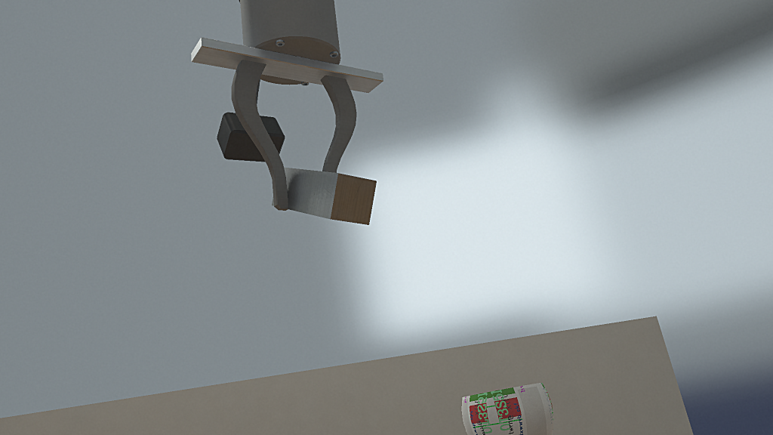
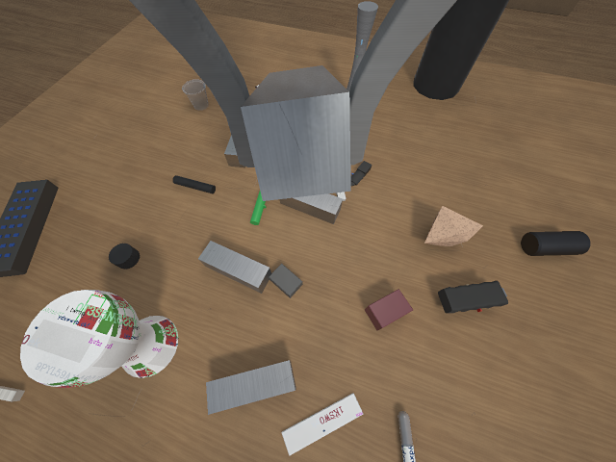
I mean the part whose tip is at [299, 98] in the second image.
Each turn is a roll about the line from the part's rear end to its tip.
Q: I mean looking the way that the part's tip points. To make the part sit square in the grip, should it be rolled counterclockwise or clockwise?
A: clockwise

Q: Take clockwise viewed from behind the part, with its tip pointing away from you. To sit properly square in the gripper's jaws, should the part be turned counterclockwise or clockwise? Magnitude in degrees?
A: 6° clockwise

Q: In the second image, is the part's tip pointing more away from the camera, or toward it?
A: away

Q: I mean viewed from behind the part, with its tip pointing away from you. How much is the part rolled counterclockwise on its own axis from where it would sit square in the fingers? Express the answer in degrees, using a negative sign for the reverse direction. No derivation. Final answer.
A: 6
